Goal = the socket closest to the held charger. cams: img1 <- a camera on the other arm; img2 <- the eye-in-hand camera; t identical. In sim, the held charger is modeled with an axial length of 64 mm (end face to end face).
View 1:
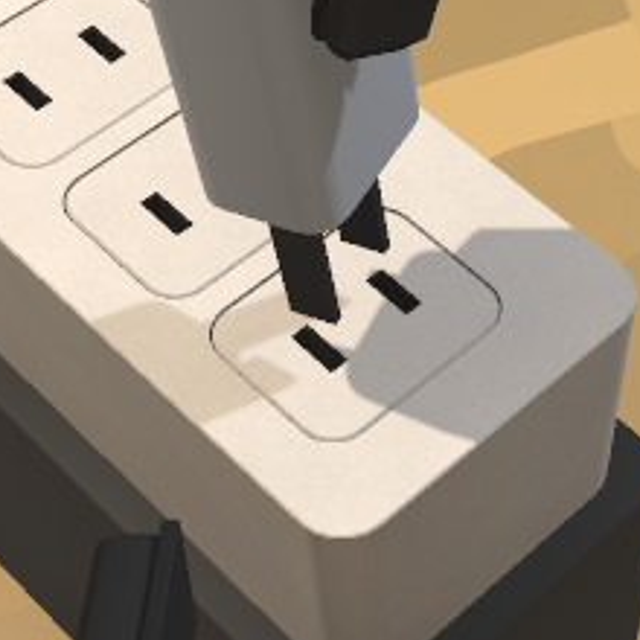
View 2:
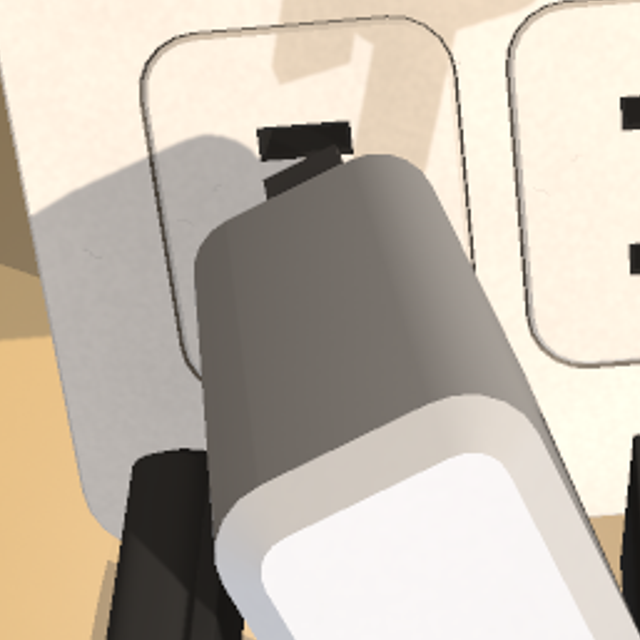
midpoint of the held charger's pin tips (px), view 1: (341, 280)
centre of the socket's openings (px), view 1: (356, 319)
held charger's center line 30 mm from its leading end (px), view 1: (299, 86)
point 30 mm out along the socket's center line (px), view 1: (343, 156)
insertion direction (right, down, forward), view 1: [-0.03, 0.48, 0.88]
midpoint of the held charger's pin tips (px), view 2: (338, 236)
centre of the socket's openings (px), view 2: (314, 214)
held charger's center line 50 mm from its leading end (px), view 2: (417, 523)
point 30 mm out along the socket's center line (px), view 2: (286, 359)
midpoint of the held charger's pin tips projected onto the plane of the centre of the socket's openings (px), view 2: (342, 211)
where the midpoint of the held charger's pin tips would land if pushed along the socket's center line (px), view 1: (344, 309)

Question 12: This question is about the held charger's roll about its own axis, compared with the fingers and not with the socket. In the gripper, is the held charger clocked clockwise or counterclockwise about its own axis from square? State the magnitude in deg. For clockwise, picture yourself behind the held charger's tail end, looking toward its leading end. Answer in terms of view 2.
counterclockwise, 25°

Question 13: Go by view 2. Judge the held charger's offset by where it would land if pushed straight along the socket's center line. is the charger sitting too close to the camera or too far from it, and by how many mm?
too close to the camera, 1 mm

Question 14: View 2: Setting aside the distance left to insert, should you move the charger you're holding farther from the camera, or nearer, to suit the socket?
Farther

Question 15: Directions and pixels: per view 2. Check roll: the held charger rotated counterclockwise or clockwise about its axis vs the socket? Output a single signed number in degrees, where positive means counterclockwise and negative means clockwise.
19

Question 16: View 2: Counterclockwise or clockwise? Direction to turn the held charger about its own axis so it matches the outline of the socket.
clockwise

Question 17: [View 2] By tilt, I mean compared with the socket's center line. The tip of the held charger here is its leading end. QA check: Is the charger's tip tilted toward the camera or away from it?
The tip is tilted 2° away from the camera.

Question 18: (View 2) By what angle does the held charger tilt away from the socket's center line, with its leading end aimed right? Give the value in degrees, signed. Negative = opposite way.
-8

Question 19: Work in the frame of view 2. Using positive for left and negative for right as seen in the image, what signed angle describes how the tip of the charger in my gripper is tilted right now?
8°

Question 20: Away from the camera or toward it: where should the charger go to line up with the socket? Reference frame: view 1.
Toward it

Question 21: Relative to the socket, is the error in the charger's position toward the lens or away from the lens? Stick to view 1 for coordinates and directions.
Away from the lens
